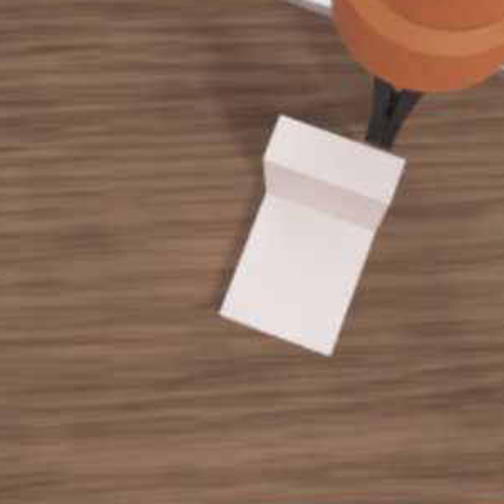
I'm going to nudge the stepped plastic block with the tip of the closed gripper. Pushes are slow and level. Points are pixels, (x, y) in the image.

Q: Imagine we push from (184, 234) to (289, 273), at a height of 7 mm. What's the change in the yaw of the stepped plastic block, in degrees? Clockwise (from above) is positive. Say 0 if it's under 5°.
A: -32
